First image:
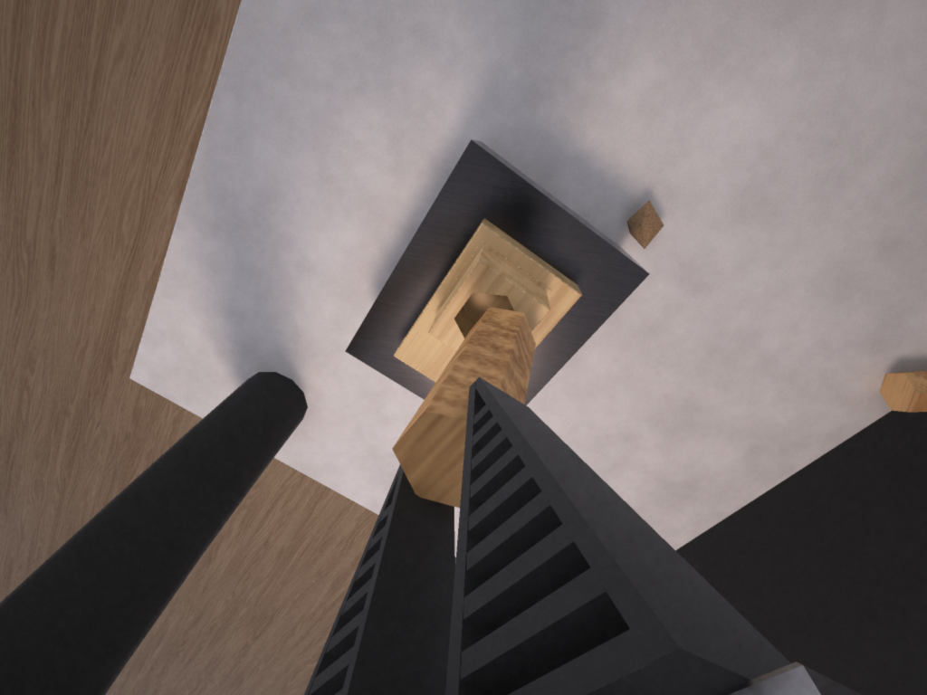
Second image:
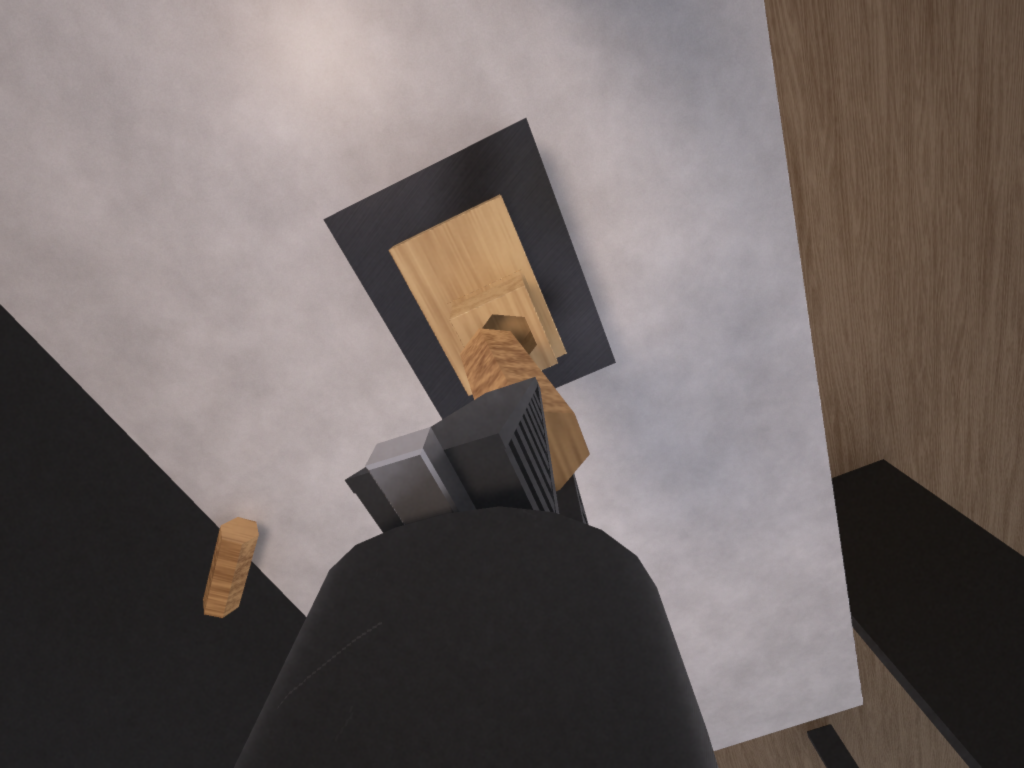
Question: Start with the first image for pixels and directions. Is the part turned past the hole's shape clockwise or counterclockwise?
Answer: clockwise

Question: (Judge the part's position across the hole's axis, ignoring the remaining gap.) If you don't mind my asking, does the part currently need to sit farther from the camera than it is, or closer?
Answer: closer

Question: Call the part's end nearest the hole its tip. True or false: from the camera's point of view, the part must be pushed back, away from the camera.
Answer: False

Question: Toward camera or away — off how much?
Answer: 4 mm away from the camera.

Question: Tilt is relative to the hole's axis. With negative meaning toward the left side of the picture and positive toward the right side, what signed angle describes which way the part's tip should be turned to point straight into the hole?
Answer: -7.0°

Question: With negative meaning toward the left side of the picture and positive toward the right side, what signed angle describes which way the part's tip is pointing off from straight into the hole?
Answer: +7.0°

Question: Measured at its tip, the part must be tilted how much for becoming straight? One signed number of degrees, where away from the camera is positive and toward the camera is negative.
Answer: -4.2°

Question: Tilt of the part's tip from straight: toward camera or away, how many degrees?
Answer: Away, 4.2°

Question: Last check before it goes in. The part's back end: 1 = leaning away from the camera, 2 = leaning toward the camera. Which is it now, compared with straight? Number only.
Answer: 2

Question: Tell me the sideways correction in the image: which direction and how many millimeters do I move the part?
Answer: Left, 8 mm

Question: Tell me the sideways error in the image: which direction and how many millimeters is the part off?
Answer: Right, 8 mm

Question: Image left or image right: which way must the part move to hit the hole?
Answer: Image left
